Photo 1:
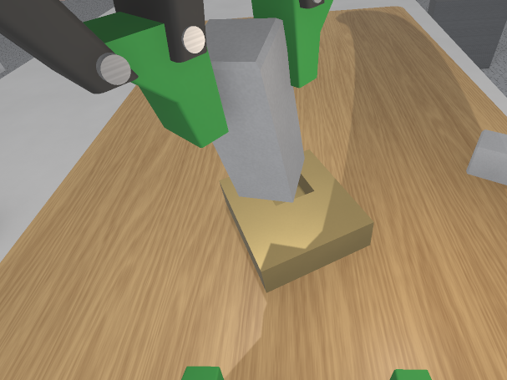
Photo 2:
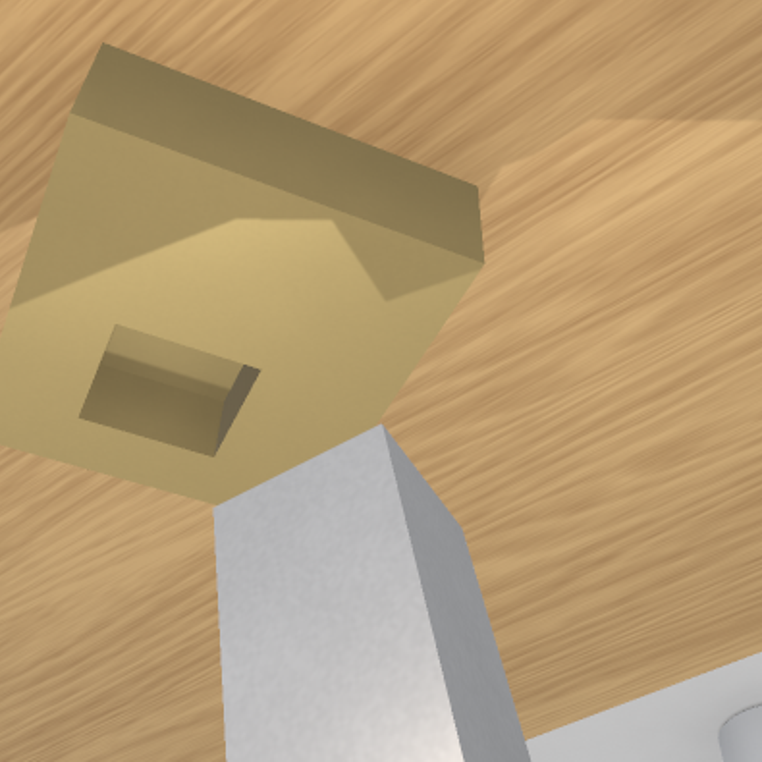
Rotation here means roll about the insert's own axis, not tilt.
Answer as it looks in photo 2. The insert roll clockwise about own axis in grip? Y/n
no

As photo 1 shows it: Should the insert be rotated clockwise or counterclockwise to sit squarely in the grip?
clockwise

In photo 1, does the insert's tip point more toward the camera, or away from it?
away

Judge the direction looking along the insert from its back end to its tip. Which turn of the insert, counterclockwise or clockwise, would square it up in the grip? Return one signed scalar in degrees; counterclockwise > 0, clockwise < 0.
-27

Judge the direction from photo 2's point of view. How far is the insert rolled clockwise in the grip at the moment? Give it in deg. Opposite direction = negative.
-27
